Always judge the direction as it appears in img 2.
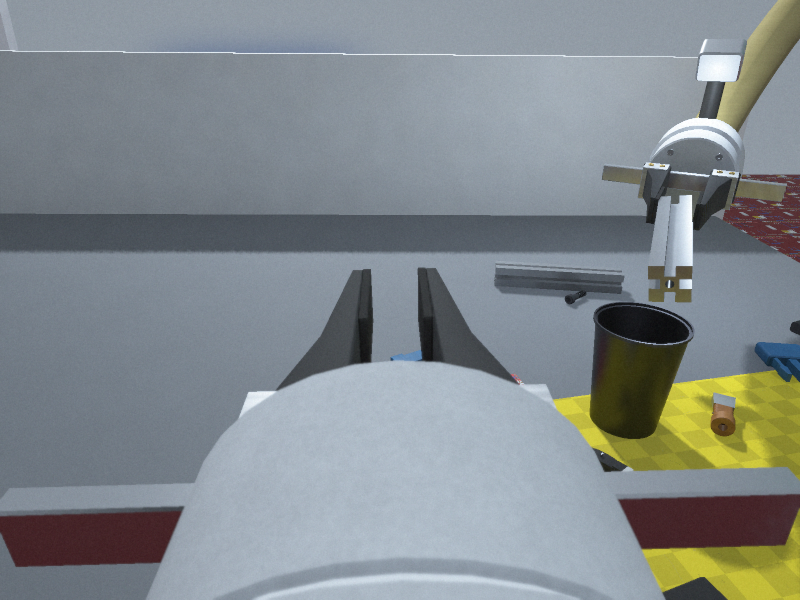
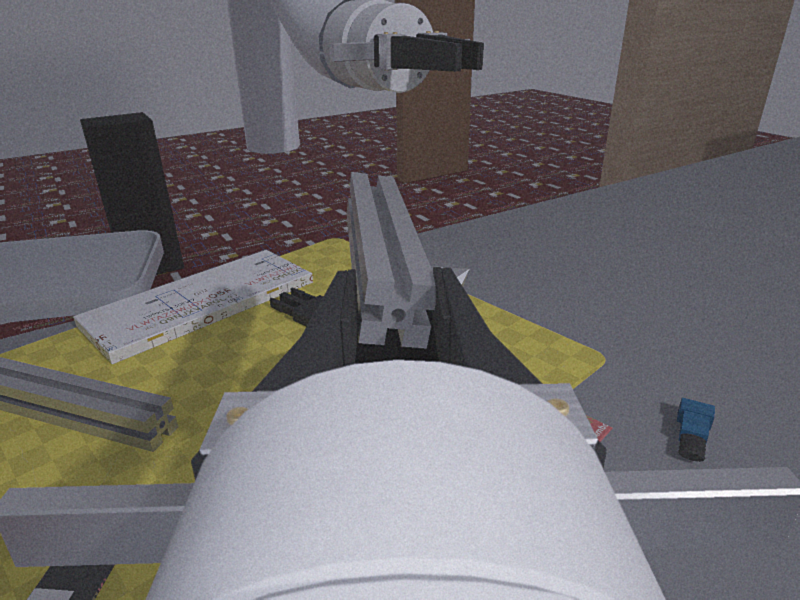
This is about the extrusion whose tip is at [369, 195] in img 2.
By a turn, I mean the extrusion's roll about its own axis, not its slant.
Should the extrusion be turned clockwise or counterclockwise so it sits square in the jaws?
Counterclockwise

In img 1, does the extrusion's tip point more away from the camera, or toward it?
Toward

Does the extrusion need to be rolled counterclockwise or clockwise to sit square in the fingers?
Counterclockwise
